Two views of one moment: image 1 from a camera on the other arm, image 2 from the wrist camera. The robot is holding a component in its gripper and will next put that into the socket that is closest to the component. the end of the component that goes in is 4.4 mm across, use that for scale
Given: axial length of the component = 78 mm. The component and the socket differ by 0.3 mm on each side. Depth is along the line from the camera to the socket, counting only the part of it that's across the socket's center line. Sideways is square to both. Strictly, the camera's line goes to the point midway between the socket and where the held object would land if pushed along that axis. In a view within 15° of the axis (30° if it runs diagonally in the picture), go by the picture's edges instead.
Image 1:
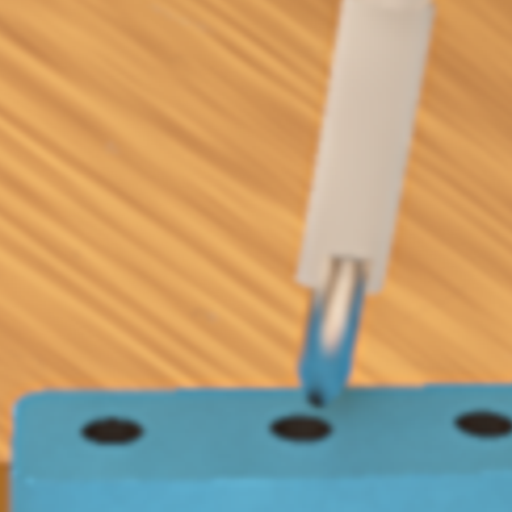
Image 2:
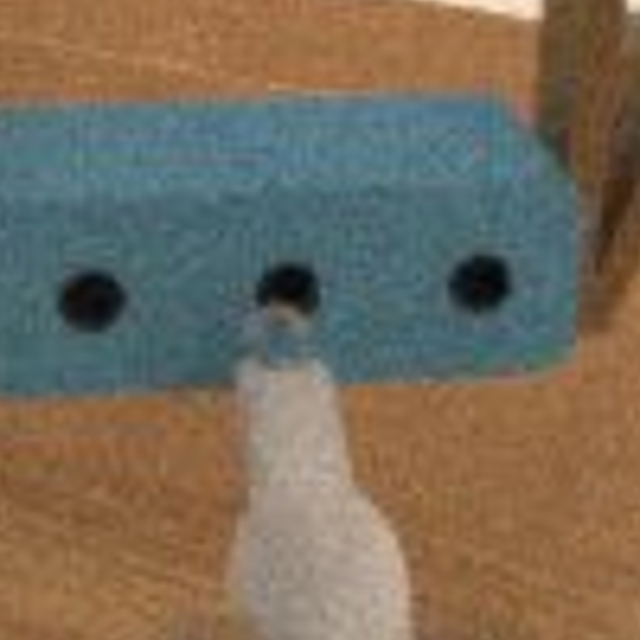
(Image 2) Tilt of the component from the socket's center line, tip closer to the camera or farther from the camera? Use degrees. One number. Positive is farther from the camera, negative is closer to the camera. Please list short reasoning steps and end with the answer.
Tip at (273, 320)
30 mm back along its center line: (301, 489)
If it were straight, that would be at (354, 511)
The difference has a component of 39.8 px closer to the camera
At about 13.61 px/mm, that's 39.8 / 13.61 = 2.9 mm
Its tail end leans asin(2.9 / 30) = 6° that way, so its tip points farther from the camera
So: 6
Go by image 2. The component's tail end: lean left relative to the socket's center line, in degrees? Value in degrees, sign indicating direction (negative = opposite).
5
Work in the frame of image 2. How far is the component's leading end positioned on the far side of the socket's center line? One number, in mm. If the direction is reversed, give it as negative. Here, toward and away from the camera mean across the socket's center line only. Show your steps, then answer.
Image 2: tip at (273, 320), socket at (288, 293)
Image 1: tip at (317, 401), socket at (301, 428)
Let g be the gap along the axis, d the offset away from image 2's camera, and s the offset to the right in image 2
s ≈ -1.8 mm
In image 2 it looks 1.4 mm out along the axis: 0.44 g + 0.9 d + 0.01 s = 1.4
In image 1 it looks 2.2 mm out along the axis: 0.89 g + 0.39 d - 0.23 s = 2.2
Solving: g = 1.7 mm, d = 0.8 mm
So: 0.8
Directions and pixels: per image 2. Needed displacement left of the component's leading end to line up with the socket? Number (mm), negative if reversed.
-1.8
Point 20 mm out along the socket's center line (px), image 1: (311, 186)
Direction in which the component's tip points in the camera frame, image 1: [-0.11, 0.91, 0.39]
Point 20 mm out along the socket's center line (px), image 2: (341, 411)
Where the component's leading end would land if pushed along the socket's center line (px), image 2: (269, 311)
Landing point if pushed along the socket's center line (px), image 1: (316, 420)
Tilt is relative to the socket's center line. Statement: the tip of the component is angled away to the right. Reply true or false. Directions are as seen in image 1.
false
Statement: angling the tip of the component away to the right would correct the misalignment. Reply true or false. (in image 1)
true
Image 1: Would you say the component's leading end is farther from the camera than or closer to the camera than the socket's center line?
Farther
